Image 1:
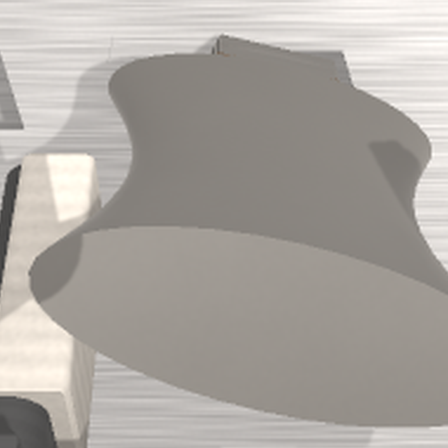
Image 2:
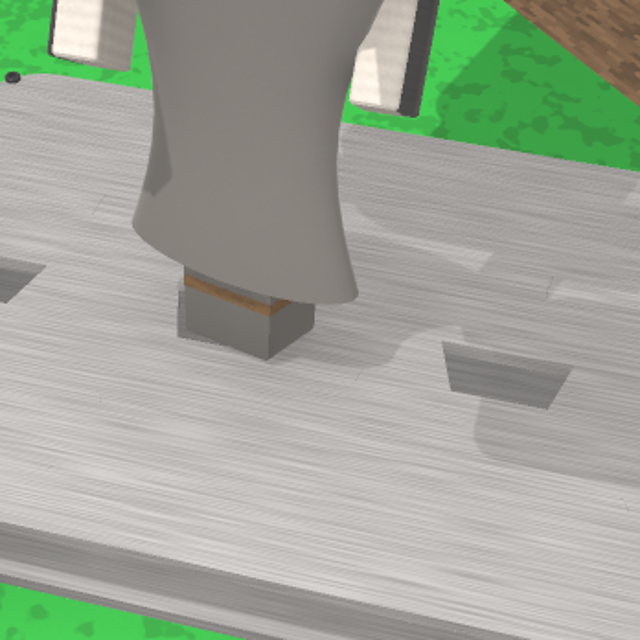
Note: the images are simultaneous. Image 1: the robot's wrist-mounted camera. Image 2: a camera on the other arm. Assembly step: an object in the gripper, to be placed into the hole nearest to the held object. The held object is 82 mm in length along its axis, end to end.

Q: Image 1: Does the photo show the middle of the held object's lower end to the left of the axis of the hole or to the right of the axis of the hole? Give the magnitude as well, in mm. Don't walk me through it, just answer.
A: 2.7 mm left
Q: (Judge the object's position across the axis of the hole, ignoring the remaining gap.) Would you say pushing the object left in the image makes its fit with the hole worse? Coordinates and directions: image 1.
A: Yes
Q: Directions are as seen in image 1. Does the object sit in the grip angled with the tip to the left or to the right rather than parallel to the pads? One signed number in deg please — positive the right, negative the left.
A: +0.5
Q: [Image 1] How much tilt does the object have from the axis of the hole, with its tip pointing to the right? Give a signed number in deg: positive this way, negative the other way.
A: +0.2
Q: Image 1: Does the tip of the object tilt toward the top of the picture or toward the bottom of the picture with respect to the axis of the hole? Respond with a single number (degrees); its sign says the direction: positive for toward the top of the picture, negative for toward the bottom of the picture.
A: +2.7
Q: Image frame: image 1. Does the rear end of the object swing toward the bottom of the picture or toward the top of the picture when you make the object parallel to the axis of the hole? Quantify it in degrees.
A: 2.7 deg up
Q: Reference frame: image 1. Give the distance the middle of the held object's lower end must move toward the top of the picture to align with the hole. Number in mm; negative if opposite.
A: -1.6
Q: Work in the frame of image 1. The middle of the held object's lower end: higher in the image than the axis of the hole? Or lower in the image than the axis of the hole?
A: Higher
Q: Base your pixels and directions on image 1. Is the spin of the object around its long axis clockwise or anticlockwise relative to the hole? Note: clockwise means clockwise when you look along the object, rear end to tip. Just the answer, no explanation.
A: Clockwise
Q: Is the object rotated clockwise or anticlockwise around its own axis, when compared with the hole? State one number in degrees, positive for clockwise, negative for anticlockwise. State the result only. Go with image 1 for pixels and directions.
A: +13.1
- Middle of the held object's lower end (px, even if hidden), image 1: (268, 82)
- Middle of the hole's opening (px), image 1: (284, 90)
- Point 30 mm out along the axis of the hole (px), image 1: (290, 143)
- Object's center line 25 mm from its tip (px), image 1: (270, 132)
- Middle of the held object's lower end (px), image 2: (241, 328)
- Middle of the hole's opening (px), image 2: (231, 323)
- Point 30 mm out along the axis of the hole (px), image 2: (229, 213)
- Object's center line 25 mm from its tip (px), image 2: (242, 233)
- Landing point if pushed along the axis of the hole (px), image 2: (241, 331)
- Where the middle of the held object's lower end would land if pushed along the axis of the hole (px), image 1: (268, 80)
